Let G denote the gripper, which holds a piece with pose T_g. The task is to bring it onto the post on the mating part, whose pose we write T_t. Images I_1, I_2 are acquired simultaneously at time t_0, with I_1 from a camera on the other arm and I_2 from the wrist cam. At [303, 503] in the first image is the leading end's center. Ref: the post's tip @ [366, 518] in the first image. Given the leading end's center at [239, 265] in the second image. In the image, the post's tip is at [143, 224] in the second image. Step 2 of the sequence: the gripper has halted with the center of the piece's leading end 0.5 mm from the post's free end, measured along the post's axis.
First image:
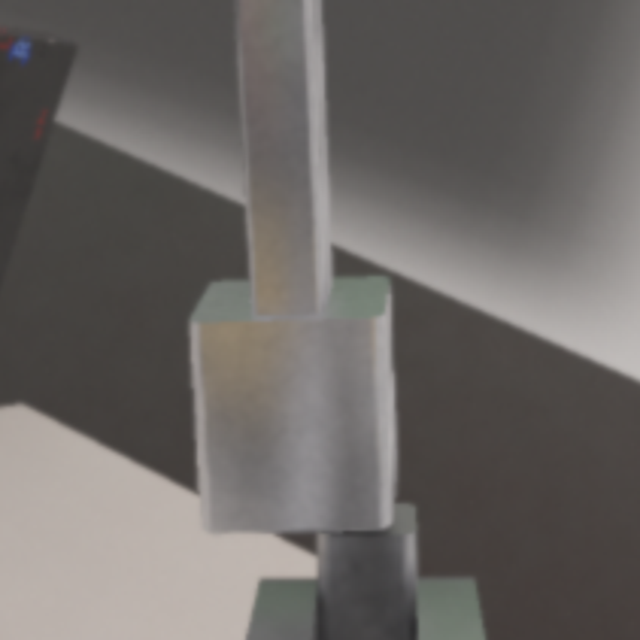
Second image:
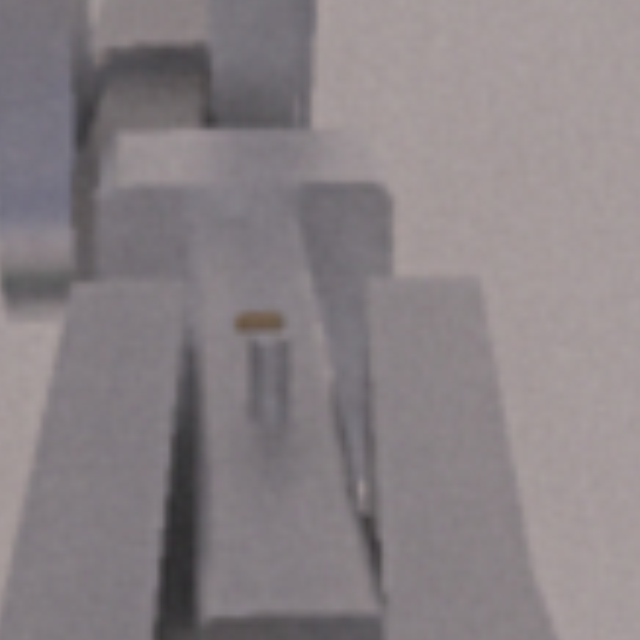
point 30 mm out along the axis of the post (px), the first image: [366, 74]
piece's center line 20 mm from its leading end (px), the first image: [289, 215]
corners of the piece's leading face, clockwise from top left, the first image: [222, 476], [398, 472], [392, 531], [199, 536]
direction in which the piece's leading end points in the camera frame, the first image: [0.04, 0.98, 0.18]
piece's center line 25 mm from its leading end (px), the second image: [252, 392]
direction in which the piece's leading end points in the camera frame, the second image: [-0.04, 0.02, 1.00]
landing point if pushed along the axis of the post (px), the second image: [239, 262]
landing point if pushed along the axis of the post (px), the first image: [303, 509]
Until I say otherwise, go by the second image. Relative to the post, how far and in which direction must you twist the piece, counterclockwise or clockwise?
Twist it 2° counterclockwise.
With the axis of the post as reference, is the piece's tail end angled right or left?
right
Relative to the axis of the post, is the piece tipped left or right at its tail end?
right
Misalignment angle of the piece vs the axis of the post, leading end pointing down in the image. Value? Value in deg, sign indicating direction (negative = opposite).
+1
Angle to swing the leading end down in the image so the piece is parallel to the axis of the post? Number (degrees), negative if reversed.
-1
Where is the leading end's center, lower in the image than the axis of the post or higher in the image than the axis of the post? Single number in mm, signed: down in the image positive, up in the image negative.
+2
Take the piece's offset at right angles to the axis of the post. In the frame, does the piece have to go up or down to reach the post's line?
It has to go up in the frame.
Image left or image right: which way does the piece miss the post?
Image right
